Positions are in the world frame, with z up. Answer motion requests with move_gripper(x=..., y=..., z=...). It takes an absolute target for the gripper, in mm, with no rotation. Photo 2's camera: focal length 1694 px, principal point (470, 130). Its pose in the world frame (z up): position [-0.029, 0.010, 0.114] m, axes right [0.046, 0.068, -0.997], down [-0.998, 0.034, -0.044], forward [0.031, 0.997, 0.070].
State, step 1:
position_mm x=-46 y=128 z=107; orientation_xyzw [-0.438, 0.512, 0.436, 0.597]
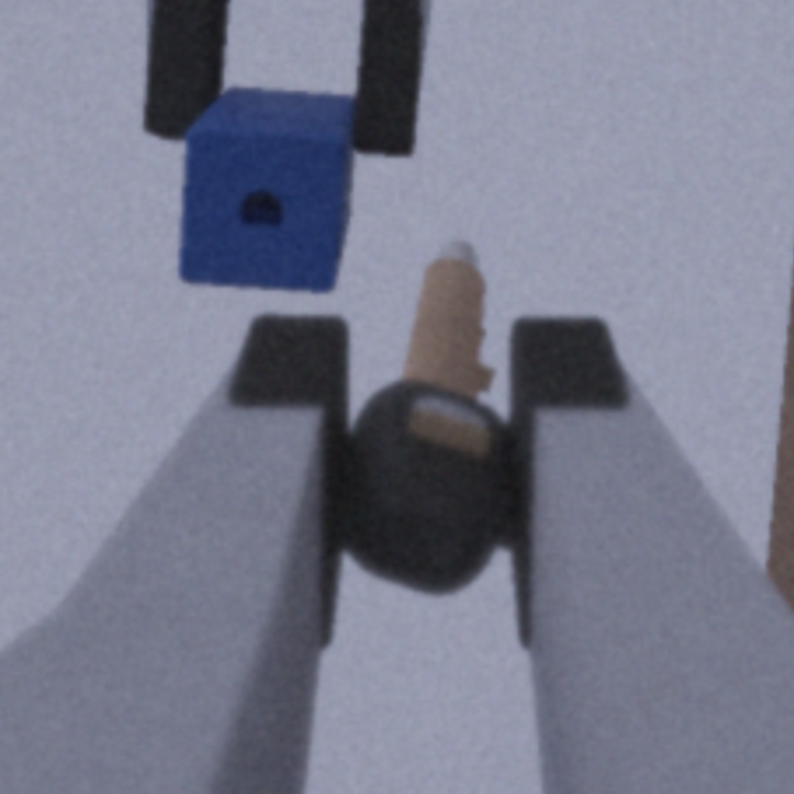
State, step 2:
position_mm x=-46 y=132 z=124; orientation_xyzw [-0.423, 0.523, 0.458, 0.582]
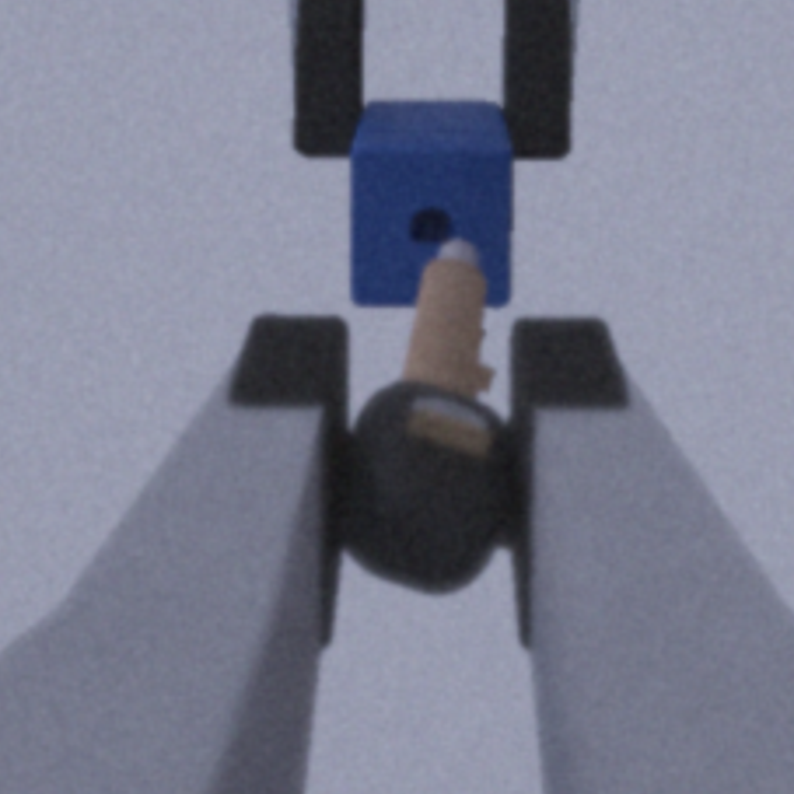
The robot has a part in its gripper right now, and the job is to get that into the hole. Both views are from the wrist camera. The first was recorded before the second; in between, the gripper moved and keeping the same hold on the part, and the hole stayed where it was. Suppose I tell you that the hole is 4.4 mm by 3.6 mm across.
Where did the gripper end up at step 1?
x=-46 y=128 z=107
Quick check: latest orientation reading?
[-0.423, 0.523, 0.458, 0.582]
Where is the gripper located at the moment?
x=-46 y=132 z=124
